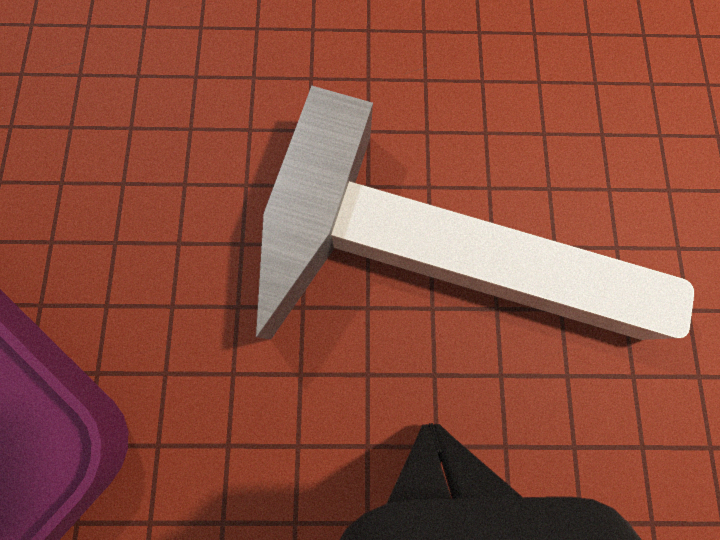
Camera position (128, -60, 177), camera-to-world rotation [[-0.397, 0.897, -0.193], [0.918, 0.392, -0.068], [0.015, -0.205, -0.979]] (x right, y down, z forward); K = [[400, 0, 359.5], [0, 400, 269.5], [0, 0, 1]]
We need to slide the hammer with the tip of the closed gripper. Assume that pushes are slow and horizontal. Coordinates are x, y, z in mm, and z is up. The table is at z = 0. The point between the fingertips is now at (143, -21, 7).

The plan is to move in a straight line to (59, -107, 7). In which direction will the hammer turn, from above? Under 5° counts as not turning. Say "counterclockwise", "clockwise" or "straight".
counterclockwise

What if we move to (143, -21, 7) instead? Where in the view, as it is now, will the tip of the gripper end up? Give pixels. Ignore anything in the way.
(430, 428)

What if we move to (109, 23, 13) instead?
(566, 393)

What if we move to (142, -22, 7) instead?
(429, 423)

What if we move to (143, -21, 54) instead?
(461, 459)

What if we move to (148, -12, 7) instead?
(447, 448)
